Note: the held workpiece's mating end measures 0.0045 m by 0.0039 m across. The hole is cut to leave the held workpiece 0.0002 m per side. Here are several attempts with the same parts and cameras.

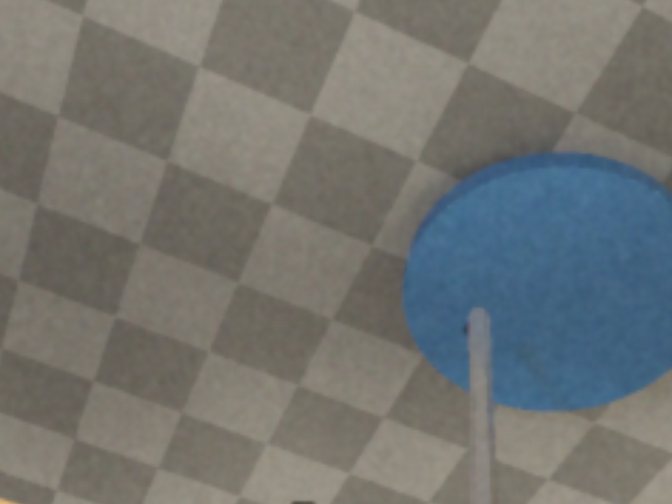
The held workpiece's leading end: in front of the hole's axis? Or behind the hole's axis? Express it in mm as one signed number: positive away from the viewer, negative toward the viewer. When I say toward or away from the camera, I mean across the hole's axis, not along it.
-15
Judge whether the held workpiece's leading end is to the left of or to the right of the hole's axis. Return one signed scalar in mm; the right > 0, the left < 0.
2
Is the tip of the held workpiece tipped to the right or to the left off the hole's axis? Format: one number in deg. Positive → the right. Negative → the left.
0
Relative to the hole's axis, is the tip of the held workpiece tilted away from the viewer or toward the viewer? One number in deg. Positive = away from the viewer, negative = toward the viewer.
6
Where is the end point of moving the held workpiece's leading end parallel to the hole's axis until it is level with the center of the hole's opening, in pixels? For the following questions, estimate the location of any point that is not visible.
[478, 280]
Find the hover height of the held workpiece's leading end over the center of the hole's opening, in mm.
13

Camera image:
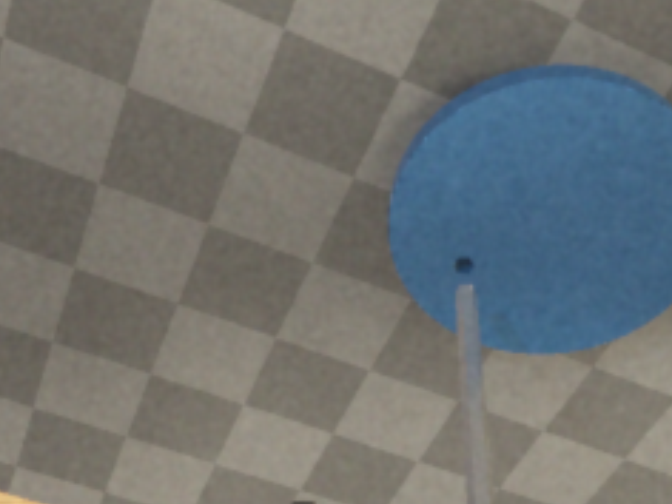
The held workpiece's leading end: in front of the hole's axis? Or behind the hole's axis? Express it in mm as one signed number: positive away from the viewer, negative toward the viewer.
0
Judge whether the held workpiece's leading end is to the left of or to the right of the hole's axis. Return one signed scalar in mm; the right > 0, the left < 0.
0
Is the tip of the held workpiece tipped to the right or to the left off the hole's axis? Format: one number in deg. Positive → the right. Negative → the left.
0
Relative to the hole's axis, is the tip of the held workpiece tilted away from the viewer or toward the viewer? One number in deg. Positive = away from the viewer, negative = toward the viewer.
0
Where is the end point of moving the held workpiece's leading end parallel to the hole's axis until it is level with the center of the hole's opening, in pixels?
[463, 266]
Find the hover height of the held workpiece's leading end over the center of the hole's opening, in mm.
9

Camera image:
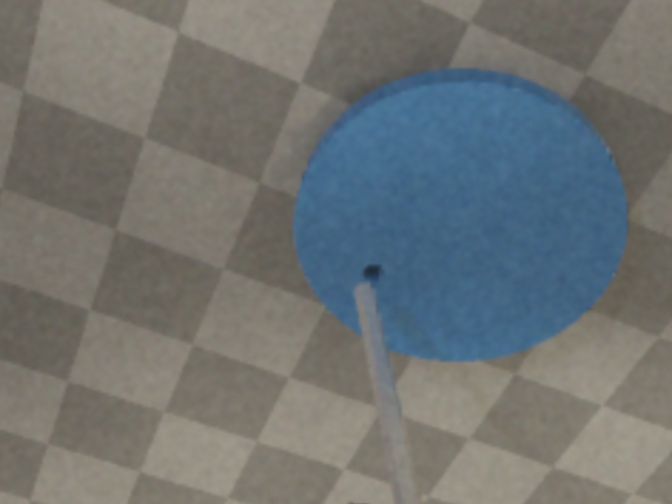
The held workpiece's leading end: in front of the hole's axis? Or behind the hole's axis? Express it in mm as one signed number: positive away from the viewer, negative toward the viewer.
0
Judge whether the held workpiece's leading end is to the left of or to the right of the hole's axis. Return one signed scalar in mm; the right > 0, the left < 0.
-2
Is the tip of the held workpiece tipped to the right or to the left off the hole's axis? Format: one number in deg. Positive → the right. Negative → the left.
-11
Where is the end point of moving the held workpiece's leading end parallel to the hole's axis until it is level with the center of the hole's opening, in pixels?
[366, 271]
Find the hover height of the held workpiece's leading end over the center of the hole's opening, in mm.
7

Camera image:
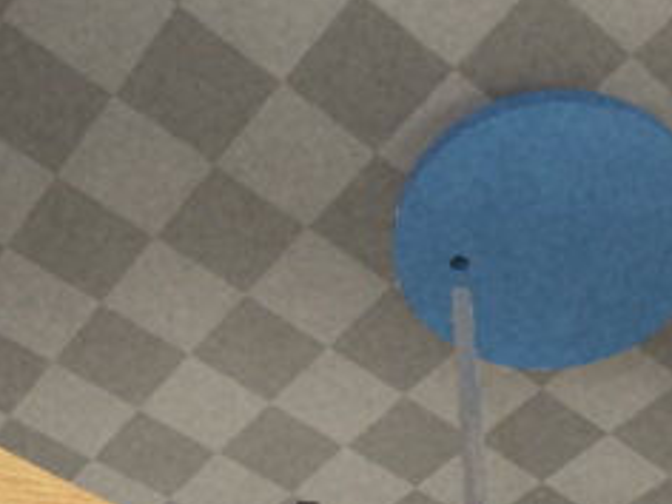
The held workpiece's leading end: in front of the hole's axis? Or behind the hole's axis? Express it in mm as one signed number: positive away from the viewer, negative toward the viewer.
0
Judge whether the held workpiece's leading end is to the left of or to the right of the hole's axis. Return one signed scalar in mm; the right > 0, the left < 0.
0
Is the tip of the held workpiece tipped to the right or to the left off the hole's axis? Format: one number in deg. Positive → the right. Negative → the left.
0
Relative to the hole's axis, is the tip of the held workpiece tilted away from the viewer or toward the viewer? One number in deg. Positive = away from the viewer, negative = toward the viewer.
0
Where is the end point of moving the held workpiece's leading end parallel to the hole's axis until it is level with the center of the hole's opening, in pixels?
[459, 264]
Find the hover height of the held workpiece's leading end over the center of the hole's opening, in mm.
11

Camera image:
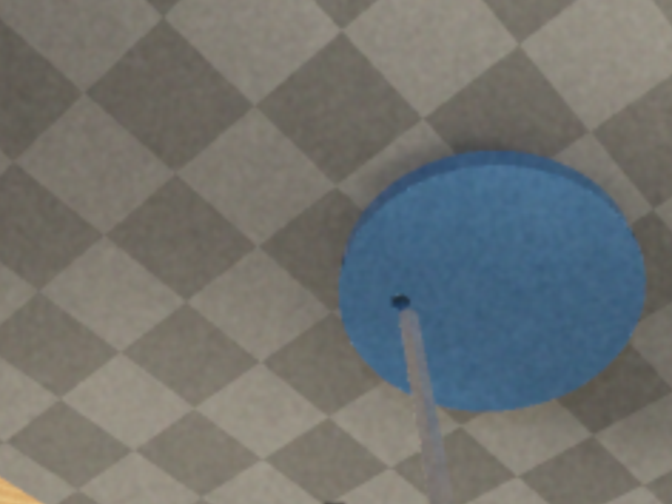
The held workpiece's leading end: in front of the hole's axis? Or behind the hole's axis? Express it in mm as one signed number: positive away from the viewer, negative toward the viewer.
-5
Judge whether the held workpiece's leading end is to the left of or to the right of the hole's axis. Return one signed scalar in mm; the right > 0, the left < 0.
2
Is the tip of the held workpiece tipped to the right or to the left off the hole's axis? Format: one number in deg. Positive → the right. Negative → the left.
-6
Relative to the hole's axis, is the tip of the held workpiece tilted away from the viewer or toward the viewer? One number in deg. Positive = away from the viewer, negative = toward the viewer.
6
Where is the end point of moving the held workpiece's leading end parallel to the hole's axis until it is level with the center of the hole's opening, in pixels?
[408, 284]
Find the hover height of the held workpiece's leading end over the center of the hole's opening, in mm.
12
